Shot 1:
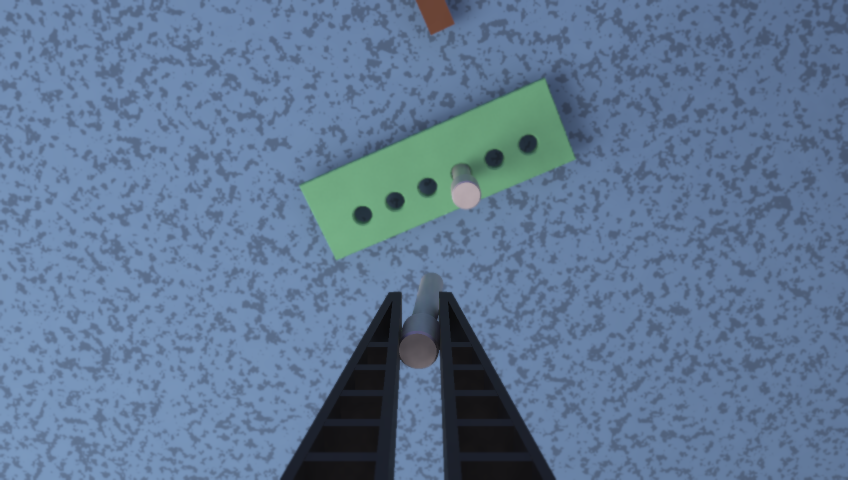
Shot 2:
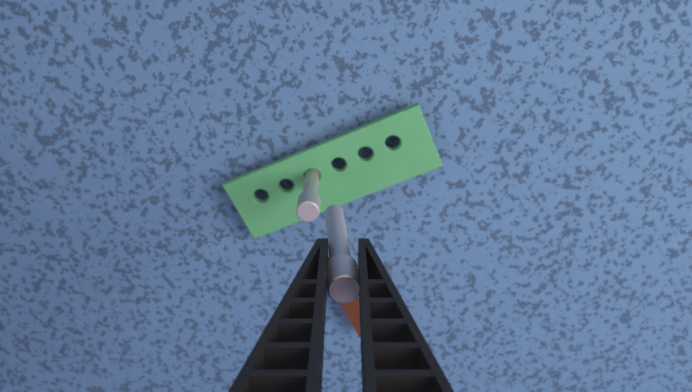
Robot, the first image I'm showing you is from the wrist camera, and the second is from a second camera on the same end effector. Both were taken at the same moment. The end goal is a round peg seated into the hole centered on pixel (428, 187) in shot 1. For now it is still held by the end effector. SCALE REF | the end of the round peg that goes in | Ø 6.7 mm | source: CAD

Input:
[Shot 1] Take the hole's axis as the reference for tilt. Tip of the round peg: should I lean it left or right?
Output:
Left.

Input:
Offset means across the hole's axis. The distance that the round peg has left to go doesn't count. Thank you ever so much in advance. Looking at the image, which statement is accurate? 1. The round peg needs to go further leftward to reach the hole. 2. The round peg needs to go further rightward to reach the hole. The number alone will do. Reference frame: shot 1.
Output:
1

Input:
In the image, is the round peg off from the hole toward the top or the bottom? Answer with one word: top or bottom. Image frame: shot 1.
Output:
bottom

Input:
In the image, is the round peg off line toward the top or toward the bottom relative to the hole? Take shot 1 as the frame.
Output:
Toward the bottom
